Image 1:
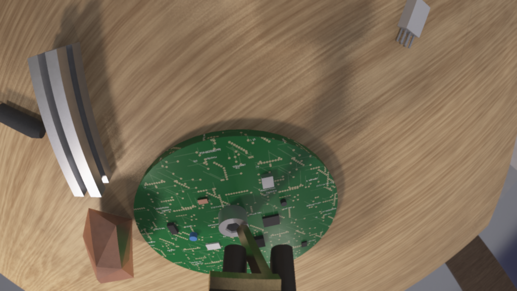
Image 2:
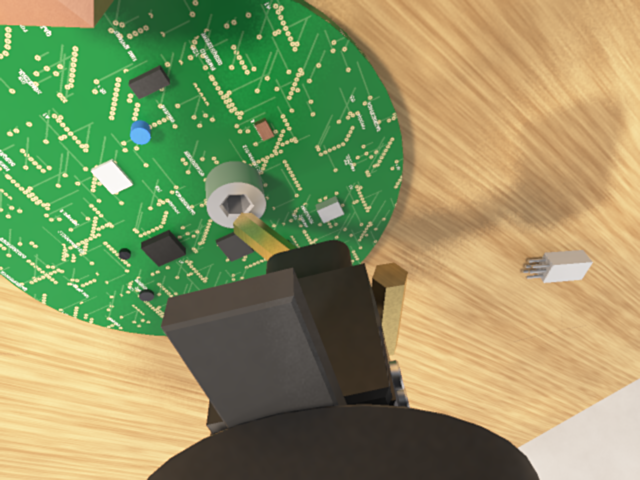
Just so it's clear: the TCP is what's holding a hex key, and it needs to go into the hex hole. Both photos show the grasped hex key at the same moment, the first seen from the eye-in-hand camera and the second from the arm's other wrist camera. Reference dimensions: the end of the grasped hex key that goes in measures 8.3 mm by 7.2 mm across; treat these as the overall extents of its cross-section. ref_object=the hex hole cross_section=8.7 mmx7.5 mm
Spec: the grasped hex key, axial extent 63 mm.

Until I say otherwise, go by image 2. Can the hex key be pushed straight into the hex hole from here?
No. Swing the hex key's back end 31° to the left and 3° away from the viewer, pivoting on its tip. Turn it 23° anticlockwise, as seen from its back end. Shift the hex key 1 mm to the left and 5 mm toward the viewer. Then guide it straight in.
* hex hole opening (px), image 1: [233, 228]
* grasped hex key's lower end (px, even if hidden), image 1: [242, 230]
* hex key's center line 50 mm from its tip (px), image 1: [261, 272]
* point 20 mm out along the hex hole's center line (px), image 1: [236, 256]
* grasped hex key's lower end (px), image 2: [242, 222]
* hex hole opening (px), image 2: [236, 206]
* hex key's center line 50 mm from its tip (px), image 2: [356, 313]
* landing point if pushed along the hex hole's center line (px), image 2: [241, 218]
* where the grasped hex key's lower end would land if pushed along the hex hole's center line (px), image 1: [242, 227]
